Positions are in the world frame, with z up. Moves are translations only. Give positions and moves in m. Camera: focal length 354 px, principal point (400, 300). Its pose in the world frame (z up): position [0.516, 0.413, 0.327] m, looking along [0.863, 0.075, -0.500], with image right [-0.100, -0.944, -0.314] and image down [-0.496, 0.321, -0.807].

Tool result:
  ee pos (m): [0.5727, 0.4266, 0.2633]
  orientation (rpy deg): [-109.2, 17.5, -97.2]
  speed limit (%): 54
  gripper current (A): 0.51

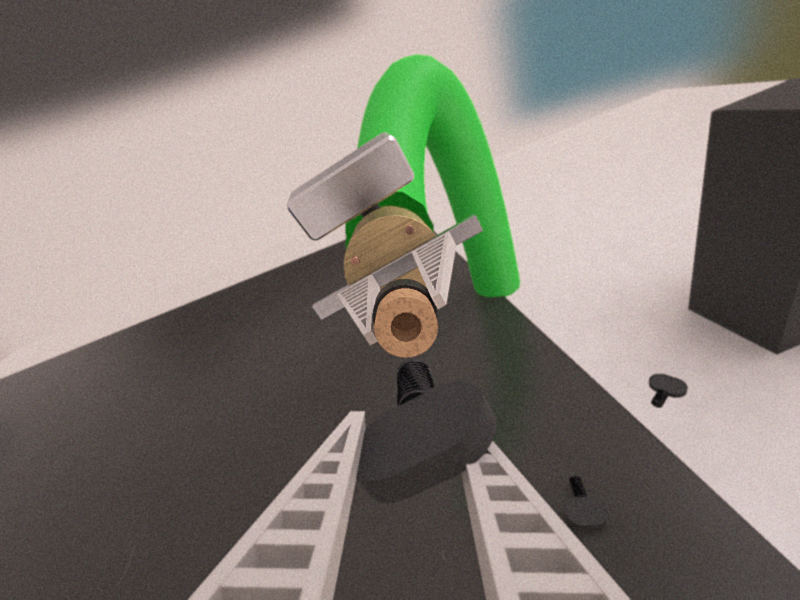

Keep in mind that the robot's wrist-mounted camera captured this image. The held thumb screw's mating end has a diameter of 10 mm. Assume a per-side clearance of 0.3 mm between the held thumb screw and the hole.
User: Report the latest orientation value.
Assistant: [-109.2, 17.5, -97.2]
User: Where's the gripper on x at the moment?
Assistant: 0.5727 m
